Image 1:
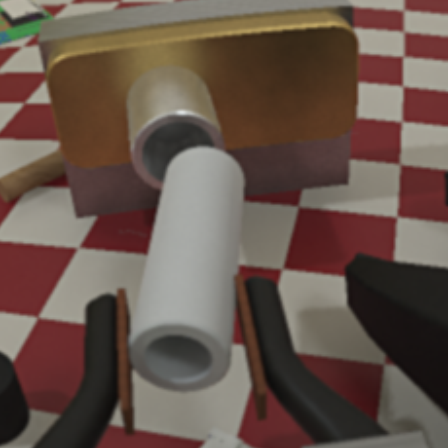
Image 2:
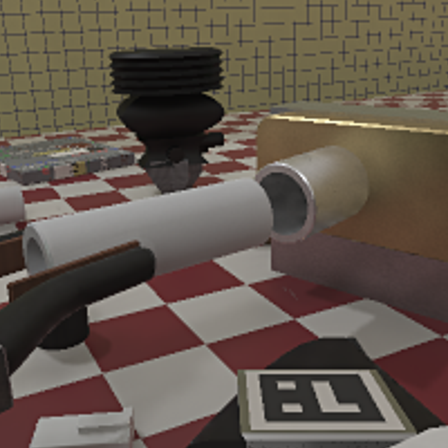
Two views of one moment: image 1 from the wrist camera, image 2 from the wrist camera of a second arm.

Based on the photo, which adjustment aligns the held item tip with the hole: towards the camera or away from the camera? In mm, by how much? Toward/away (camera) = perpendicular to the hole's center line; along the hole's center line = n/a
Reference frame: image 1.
2.6 mm away

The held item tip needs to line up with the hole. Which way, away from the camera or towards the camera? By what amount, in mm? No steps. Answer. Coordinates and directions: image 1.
2.6 mm away

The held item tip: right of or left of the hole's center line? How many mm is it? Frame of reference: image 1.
4.4 mm right

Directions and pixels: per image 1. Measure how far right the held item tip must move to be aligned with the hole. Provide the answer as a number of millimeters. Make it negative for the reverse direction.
-4.4

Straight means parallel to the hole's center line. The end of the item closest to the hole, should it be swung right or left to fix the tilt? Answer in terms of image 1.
It should be swung left.

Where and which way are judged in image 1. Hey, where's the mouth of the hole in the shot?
(178, 153)

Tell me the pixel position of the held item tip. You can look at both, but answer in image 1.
(204, 181)

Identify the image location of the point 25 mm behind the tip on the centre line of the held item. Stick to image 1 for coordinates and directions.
(194, 254)

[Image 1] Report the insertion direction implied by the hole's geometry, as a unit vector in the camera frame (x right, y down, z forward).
[-0.05, -0.69, 0.73]

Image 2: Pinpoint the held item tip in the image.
(250, 212)

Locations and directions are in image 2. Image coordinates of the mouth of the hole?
(280, 204)

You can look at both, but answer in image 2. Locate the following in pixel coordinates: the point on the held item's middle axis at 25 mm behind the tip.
(159, 235)

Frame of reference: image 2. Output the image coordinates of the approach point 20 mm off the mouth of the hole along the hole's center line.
(231, 223)

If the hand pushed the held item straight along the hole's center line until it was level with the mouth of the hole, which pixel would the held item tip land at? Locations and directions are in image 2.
(293, 195)

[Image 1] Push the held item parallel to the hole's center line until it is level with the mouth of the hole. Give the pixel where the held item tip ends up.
(195, 140)

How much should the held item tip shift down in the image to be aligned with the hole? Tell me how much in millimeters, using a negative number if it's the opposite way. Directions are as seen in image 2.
+0.8

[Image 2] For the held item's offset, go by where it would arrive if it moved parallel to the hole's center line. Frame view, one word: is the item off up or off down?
up

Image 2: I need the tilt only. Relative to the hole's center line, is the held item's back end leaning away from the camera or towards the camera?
Away
